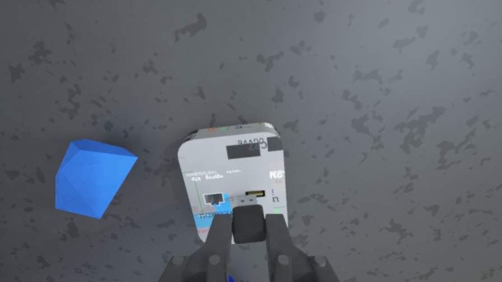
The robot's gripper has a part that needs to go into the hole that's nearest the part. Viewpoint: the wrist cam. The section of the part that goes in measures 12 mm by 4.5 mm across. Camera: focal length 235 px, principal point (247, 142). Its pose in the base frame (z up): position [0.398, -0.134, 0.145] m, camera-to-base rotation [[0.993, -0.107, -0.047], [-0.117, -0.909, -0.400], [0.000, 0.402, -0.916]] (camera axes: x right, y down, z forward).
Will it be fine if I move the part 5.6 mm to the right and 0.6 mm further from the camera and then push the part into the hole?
No. Swing the part's rear end 2.5 degrees to the left, pivoting on its tip. Then make that move, and slide it straight in.

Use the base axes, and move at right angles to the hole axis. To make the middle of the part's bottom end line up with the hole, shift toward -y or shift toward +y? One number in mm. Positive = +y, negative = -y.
-1.1

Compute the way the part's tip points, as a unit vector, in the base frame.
[-0.05, -0.02, -1.00]

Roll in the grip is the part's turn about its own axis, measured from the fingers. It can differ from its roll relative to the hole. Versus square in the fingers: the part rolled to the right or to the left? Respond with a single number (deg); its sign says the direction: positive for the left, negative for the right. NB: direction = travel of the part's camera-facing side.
5.4

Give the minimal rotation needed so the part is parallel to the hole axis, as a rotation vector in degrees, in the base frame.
[1, -3, 0]

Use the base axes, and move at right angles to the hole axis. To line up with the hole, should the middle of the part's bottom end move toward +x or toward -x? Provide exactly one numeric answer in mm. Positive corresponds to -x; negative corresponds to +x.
-5.5
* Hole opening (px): (255, 194)
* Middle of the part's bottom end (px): (246, 198)
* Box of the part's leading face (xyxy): [237, 194, 256, 202]
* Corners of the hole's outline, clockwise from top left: (245, 191), (264, 189), (265, 196), (246, 198)
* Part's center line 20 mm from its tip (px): (248, 219)
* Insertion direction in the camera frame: [0.00, -0.40, 0.92]
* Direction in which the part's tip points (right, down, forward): [-0.04, -0.38, 0.92]
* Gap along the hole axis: 4.7 mm
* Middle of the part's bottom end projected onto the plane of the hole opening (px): (246, 193)
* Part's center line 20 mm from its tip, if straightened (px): (246, 220)
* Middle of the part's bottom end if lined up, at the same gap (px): (255, 198)
